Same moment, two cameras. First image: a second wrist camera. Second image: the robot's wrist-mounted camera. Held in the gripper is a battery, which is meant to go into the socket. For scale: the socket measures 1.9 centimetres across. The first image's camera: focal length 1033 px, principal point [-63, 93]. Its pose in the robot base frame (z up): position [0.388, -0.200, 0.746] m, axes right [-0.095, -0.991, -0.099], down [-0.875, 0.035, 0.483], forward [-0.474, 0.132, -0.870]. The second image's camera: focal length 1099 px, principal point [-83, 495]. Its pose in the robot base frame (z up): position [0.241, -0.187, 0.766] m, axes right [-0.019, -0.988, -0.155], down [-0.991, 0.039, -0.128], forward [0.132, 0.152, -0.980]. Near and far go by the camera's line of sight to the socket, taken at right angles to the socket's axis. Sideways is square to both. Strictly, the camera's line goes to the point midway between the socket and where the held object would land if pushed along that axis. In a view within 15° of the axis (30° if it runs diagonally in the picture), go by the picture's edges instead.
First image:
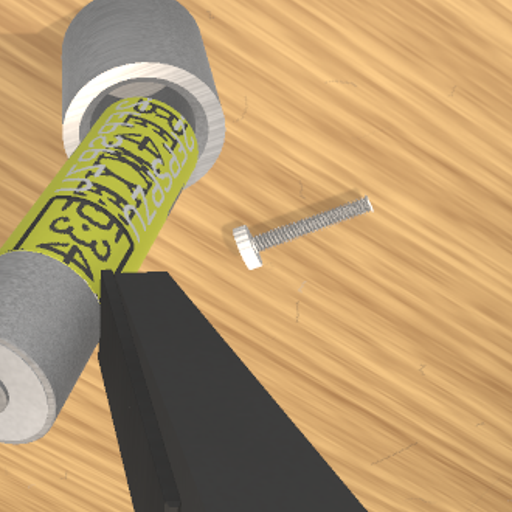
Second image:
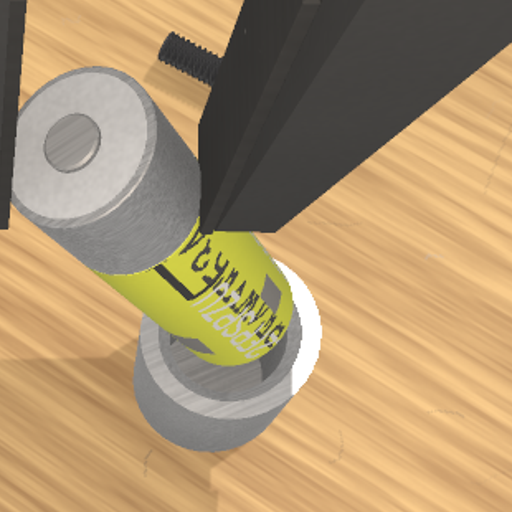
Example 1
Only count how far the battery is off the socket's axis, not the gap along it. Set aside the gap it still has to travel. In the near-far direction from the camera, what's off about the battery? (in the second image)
It's too far from the camera.
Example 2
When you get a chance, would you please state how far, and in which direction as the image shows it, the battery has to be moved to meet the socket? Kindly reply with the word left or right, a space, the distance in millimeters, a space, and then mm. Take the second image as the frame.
right 0.7 mm
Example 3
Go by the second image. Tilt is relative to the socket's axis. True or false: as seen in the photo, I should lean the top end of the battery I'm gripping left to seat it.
False
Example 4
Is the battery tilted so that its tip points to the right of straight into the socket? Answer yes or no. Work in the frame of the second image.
yes
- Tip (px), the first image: [146, 143]
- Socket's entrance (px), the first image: [143, 133]
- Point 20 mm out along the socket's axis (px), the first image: [152, 196]
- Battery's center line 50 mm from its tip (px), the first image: [33, 316]
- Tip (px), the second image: [234, 310]
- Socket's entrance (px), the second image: [229, 333]
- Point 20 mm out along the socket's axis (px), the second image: [246, 295]
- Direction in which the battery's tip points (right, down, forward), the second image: [0.51, 0.13, 0.85]
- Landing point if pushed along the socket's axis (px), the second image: [229, 321]
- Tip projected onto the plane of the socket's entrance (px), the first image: [143, 124]
